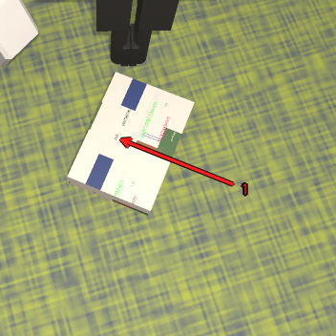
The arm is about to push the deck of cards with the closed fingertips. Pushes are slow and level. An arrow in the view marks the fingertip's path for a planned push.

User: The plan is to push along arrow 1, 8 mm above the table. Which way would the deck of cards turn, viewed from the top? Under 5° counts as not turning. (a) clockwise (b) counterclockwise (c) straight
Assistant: c
